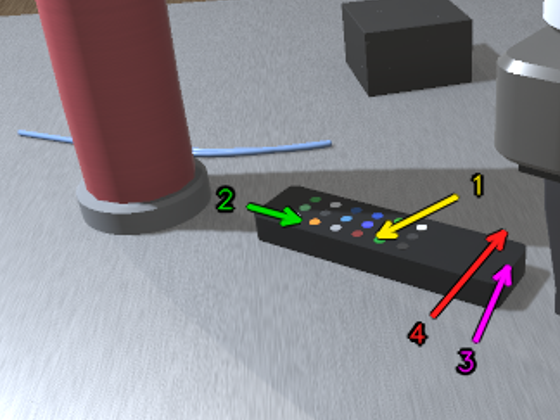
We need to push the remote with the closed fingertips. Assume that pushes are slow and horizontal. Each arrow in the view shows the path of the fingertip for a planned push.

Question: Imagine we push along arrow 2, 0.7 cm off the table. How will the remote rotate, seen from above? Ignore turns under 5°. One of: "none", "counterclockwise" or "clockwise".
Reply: none
